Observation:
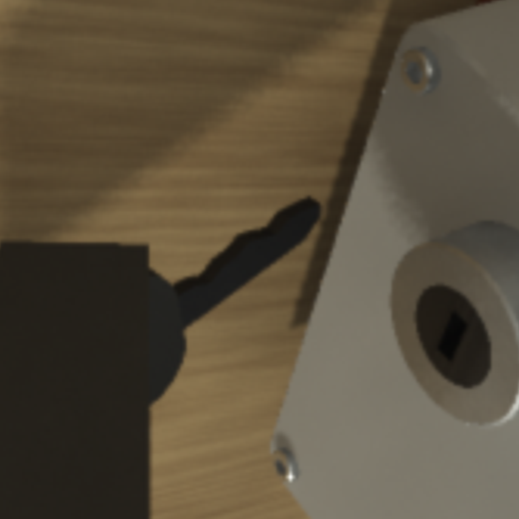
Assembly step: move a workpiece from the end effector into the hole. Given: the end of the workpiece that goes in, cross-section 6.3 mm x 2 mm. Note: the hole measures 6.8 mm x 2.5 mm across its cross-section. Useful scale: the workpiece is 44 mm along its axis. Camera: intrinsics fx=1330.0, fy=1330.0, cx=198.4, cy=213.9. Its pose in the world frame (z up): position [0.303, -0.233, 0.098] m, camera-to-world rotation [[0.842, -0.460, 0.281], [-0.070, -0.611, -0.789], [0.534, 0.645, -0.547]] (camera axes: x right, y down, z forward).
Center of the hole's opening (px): (452, 336)
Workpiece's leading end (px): (315, 205)
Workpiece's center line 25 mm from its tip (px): (157, 321)
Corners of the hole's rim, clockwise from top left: (453, 308), (468, 324), (451, 363), (437, 348)
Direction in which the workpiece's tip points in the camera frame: [0.75, -0.53, 0.39]
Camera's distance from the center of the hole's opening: 15.3 cm
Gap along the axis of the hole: 2 mm
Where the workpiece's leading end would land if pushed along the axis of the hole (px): (331, 199)
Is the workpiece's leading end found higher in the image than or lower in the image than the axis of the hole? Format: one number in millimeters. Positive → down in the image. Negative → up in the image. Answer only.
-20
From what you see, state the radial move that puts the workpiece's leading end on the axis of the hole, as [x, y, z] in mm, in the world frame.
[-0.2, -0.7, 23.4]
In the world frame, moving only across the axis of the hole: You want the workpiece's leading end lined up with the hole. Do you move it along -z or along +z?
+z
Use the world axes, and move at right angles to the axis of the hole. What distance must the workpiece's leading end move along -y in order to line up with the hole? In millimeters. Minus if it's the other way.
1
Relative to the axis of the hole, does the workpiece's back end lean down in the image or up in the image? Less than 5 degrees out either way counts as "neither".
Down
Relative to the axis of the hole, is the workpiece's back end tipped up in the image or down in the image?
Down
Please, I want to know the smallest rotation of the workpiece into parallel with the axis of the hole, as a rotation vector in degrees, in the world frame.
[-2, -8, -13]
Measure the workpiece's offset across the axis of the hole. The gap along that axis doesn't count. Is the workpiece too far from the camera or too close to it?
Too far from the camera, by 12 mm.
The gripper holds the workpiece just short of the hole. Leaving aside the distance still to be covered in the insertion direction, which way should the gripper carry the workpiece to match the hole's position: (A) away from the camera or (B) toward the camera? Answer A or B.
B
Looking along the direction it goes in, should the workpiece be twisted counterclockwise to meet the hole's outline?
No.
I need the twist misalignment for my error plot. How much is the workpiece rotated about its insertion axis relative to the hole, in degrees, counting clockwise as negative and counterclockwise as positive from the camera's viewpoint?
9°
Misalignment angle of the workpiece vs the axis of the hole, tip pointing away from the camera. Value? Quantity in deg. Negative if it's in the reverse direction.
-6
